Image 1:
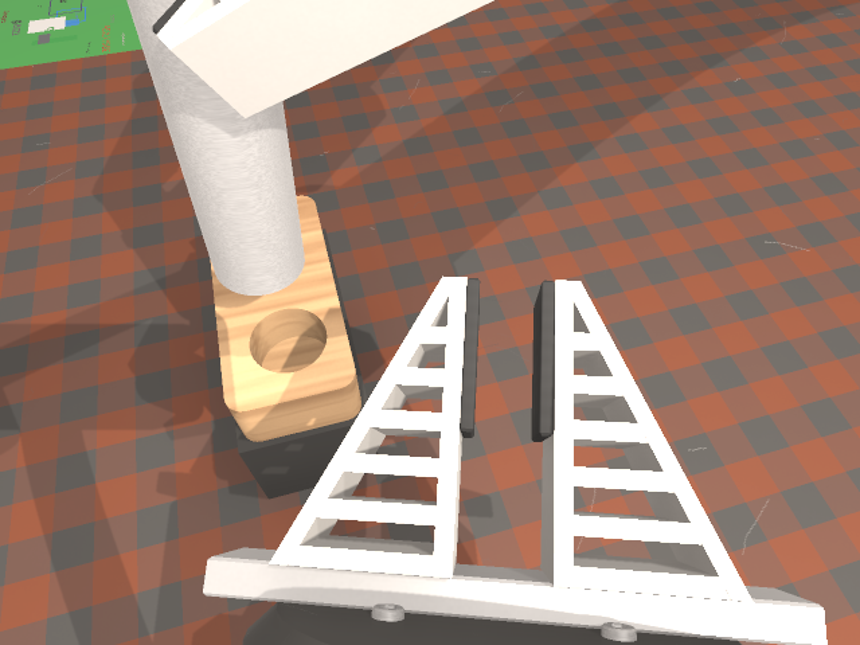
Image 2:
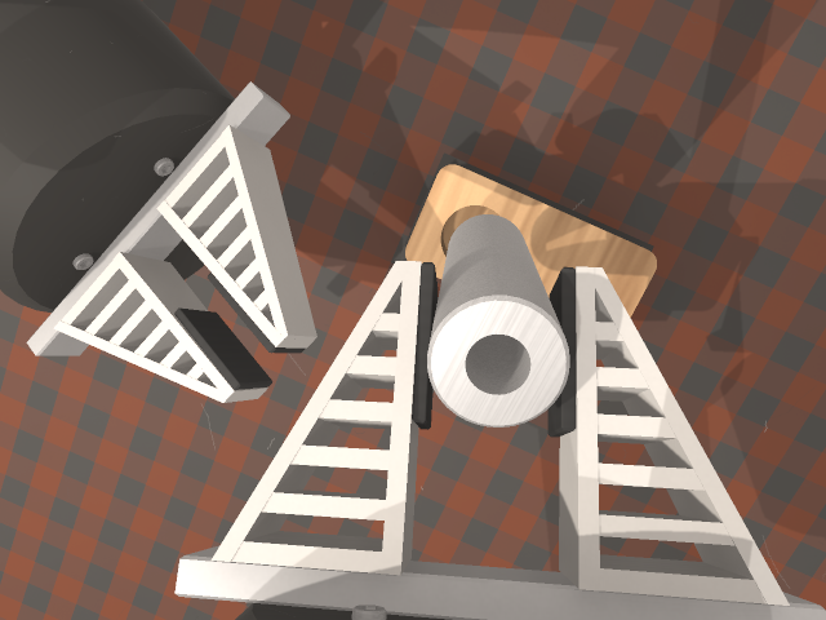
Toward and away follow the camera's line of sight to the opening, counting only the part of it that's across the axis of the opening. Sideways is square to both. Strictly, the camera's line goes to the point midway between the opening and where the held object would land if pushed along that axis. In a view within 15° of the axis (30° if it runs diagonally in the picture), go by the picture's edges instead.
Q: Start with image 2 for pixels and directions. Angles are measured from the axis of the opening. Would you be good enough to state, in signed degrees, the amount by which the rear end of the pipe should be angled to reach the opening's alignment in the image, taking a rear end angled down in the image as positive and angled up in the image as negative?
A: -4.5°

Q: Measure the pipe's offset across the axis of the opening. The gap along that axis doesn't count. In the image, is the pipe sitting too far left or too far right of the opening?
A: Right

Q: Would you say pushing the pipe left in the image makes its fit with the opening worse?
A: No

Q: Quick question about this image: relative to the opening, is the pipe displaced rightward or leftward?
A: It's displaced rightward.
